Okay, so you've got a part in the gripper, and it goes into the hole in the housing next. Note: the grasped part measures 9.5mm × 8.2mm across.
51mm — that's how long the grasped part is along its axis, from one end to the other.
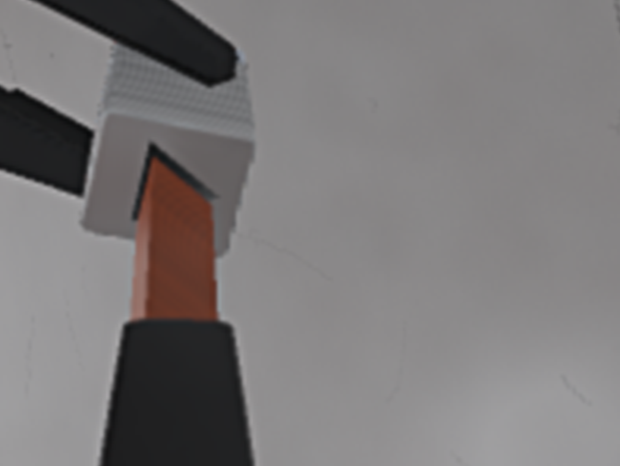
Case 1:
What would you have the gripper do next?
It's lined up and straight, so guide it straight in.
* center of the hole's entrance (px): (166, 186)
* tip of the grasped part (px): (167, 195)
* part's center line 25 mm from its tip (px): (164, 314)
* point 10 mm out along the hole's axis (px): (165, 228)
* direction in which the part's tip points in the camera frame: [0.02, -0.38, 0.93]
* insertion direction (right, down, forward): [0.02, -0.39, 0.92]
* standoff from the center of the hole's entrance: 2.3 mm
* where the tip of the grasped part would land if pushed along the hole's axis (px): (167, 186)
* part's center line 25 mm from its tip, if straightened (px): (164, 316)
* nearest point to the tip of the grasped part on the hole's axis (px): (166, 196)
